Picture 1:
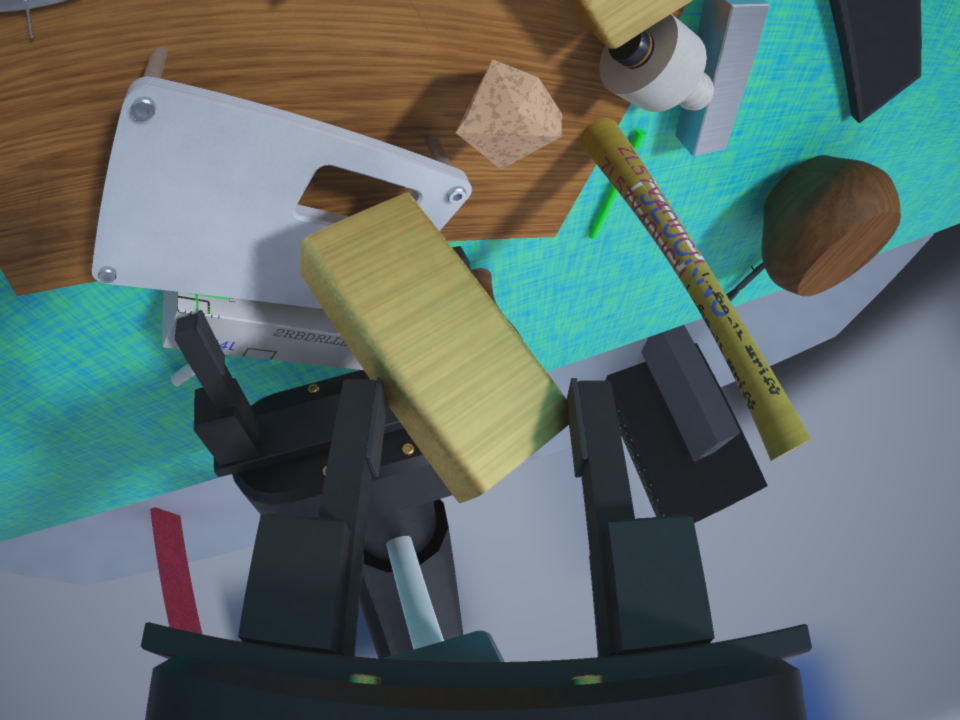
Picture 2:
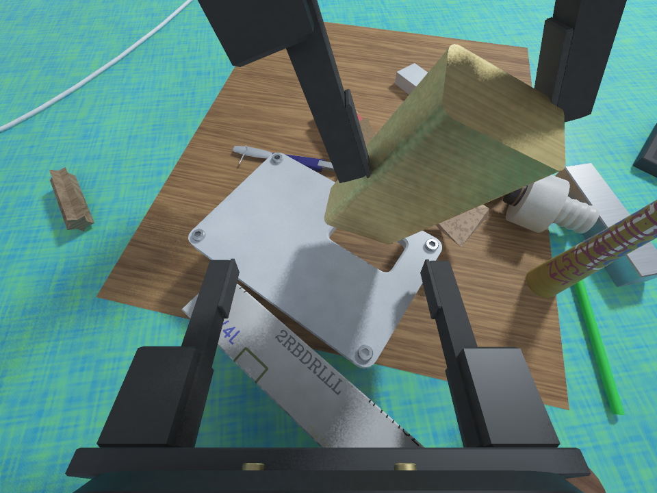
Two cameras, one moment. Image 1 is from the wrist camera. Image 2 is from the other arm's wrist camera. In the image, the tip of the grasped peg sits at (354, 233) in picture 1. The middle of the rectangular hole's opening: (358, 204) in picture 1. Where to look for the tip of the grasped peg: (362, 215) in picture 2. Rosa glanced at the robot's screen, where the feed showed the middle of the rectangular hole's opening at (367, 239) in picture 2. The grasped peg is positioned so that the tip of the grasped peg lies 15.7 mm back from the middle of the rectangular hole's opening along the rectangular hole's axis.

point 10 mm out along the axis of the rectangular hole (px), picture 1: (364, 226)
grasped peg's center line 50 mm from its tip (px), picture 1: (456, 374)
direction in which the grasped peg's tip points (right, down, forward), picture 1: [-0.59, -0.80, 0.11]
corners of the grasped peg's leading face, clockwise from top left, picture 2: (331, 183), (398, 207), (392, 246), (322, 223)
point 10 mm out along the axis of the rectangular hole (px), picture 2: (369, 229)
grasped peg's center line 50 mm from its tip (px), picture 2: (431, 165)
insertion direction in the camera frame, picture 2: [0.00, 0.45, 0.89]
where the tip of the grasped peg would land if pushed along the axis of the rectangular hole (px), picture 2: (360, 231)
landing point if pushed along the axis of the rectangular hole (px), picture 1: (346, 197)
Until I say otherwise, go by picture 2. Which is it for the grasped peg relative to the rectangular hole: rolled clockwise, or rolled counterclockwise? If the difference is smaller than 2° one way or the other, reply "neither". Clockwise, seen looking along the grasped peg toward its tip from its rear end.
counterclockwise
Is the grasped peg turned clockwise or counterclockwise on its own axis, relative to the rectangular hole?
counterclockwise
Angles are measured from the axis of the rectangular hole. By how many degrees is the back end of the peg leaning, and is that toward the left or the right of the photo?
22°, toward the right.
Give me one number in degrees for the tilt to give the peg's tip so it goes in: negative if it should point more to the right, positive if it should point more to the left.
-22°
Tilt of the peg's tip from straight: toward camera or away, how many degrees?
Away, 9°
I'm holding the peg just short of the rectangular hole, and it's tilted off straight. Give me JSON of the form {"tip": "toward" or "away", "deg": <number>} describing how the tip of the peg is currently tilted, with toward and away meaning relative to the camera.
{"tip": "away", "deg": 9}
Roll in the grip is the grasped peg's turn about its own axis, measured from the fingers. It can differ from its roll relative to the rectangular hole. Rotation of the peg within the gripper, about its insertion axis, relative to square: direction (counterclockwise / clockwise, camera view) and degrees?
clockwise, 23°
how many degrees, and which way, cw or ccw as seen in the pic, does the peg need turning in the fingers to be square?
23° ccw
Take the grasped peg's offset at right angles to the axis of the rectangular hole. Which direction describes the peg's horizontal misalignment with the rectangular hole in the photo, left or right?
Left
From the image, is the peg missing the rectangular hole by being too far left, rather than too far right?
Yes
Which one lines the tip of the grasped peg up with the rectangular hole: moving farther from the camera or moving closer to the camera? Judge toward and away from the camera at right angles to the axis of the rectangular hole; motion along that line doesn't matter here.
closer
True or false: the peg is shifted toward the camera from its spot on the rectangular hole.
False
